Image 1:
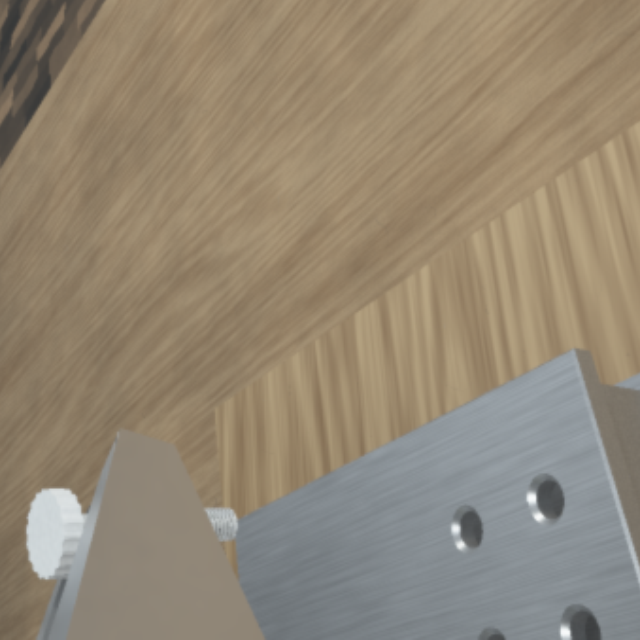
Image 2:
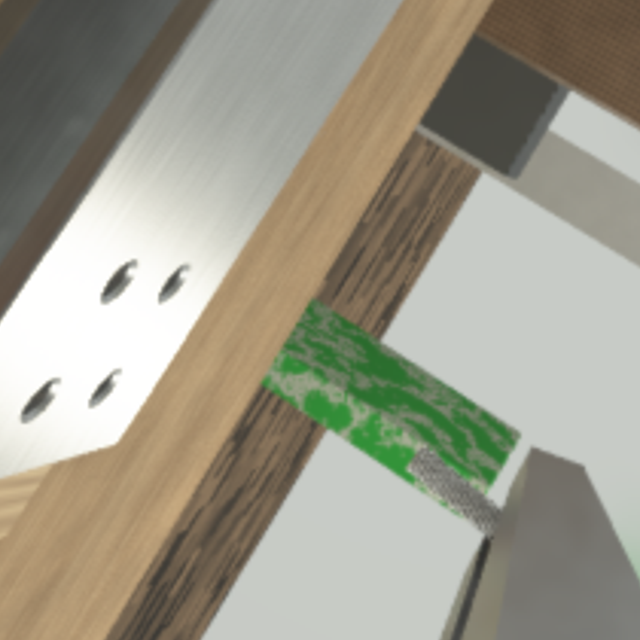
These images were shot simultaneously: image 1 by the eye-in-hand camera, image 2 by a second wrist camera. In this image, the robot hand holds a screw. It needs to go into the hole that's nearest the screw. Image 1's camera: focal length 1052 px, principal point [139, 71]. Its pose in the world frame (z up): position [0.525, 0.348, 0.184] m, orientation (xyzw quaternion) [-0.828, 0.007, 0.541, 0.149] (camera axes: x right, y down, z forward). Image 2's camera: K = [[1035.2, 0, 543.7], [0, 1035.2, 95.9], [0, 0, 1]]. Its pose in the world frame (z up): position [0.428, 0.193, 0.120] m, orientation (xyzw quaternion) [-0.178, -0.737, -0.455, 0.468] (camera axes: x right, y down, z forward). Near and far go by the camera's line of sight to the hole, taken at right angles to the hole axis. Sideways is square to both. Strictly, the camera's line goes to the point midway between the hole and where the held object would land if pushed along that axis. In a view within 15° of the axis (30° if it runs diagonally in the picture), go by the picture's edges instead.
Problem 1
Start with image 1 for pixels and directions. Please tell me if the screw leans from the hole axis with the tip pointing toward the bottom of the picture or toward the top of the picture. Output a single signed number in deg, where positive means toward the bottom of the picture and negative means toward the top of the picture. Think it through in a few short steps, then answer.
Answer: Tip at [229, 524]
20 mm back along its center line: [93, 531]
If it were straight, that would be at [86, 511]
The difference has a component of 19.1 px toward the bottom of the picture
At about 9.1 px/mm, that's 19.1 / 9.1 = 2.1 mm
Its back end leans asin(2.1 / 20) = 6° that way, so its tip points toward the top of the picture
So: -6

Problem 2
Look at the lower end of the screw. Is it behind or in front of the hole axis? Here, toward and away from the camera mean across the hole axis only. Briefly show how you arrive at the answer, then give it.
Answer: Image 1: tip at [229, 524], hole at [467, 529]
Image 2: tip at [416, 457], hole at [174, 283]
Let g be the gap along the axis, d the offset away from image 1's camera, and s the offset downward in image 1
s ≈ 2.2 mm
In image 1 it looks 29.2 mm out along the axis: 0.75 g + 0.66 d - 0.01 s = 29.2
In image 2 it looks 1.3 mm across the axis (down is positive): -1.0 d - 0.08 s = 1.3
Solving: g = 40.3 mm, d = -1.5 mm
So: In front

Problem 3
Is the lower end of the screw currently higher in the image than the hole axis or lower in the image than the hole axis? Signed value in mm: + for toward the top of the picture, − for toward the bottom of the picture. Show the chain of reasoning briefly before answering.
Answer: Tip at [229, 524], hole at [467, 529]
Gap along the axis ≈ 40.4 mm
Pushed straight in, it lands at [474, 546]
Its miss has a component of 17.0 px toward the bottom of the picture
Scale that way ≈ 7.62 px/mm
Offset = 17.0 / 7.62 = 2.2 mm
So: -2.2

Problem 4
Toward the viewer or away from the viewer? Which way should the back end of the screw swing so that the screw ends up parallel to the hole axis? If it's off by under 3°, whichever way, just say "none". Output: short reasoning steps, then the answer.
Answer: If it were straight, the screw would be seen about 60° from end-on
It's seen about 54° from end-on
Its back end leans 60 - 54 = 6° toward the viewer, so its tip points away from the viewer
So: Away
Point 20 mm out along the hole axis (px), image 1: [353, 517]
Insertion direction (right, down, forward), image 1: [0.90, 0.24, 0.37]
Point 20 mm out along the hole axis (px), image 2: [294, 363]
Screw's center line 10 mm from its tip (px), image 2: [477, 508]
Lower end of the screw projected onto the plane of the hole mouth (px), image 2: [162, 288]

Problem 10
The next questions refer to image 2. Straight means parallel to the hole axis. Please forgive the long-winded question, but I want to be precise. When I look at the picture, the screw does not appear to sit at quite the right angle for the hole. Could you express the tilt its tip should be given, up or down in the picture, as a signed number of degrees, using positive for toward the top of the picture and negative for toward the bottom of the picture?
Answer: -6°

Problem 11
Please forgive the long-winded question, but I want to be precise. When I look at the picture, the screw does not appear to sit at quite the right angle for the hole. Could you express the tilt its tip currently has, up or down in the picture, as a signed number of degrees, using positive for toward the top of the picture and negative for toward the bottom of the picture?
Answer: +6°
